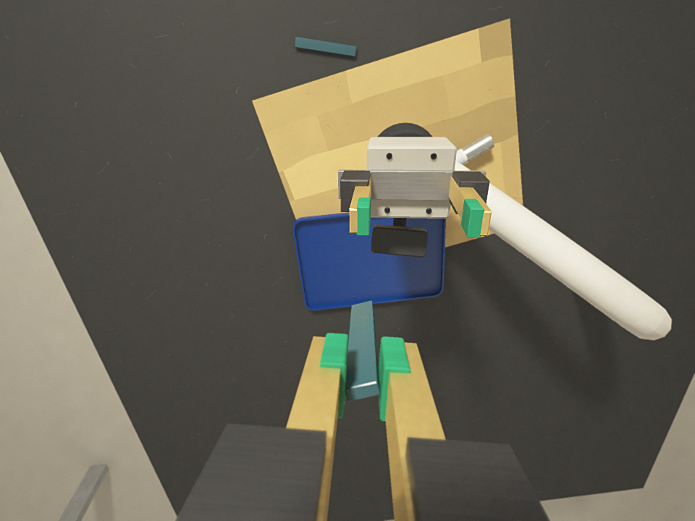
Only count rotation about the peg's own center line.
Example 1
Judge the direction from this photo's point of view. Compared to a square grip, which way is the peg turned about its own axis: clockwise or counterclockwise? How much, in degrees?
counterclockwise, 18°

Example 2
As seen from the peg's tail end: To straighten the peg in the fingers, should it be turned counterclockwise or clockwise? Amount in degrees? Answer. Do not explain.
clockwise, 18°

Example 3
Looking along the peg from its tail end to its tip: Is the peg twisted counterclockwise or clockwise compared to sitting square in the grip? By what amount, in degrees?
counterclockwise, 18°
